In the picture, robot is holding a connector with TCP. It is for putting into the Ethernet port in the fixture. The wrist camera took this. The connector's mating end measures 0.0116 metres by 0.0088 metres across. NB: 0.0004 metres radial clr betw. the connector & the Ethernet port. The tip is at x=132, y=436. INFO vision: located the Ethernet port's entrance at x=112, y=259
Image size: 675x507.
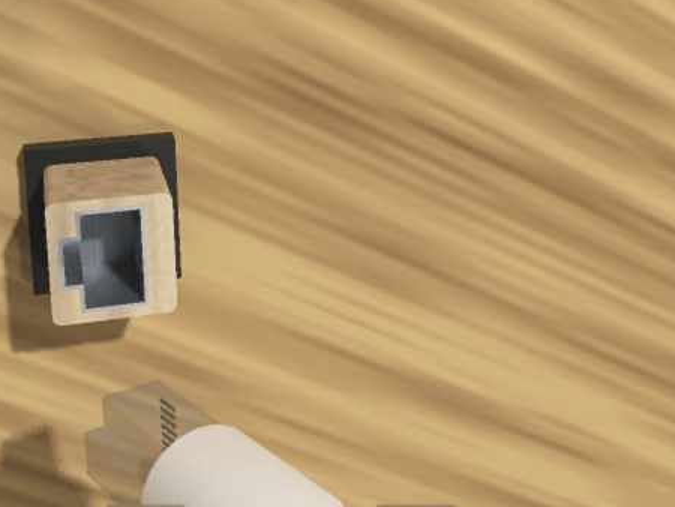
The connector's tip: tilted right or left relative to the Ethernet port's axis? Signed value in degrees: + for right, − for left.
-21
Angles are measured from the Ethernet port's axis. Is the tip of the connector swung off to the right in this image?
No.
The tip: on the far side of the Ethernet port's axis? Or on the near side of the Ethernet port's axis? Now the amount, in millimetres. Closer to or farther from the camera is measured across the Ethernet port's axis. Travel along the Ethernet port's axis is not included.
Far side, 12.2 mm
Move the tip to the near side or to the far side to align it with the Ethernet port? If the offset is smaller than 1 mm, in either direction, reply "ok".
Near side
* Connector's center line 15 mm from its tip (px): x=199, y=490
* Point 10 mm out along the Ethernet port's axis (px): x=118, y=288
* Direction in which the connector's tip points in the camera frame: [-0.63, -0.12, 0.77]
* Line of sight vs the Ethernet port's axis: 20°
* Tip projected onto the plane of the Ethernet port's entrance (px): x=118, y=350
